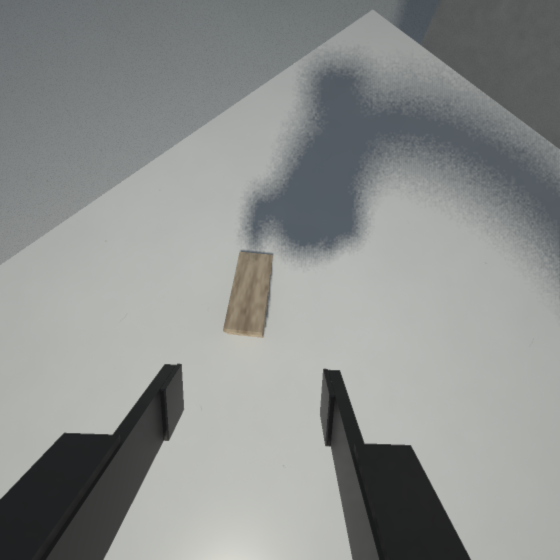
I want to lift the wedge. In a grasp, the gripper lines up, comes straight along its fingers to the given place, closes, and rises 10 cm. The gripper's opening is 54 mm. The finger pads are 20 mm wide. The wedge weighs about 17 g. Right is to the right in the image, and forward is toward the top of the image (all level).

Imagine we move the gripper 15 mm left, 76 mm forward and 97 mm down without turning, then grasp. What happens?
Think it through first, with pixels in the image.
Open fingertips: [210, 273] and [281, 275]
Their height above the table: 27 mm
Way in: clear.
Between the pads: nothing. They close 11 mm to the side of it.
Answer: The fingers miss it, and close on air.
